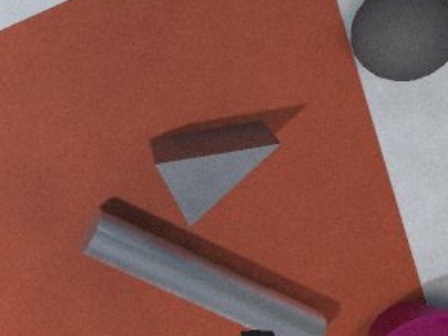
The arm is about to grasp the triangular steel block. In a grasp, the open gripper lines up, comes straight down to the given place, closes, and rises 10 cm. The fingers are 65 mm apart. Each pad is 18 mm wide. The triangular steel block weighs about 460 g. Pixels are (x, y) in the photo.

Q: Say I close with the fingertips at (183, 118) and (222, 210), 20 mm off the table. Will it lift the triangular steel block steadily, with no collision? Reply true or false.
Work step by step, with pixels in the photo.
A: Way in: clear.
The fingers overlap it by 19 mm from their tips.
Width at the pads: 35 mm
Once gripped, the pads press on it about 20° from head-on.
Weight: about 460 g
Center of mass: (202, 165), 1 mm horizontally from the middle of where it's gripped
The pads can hold that.
Answer: true
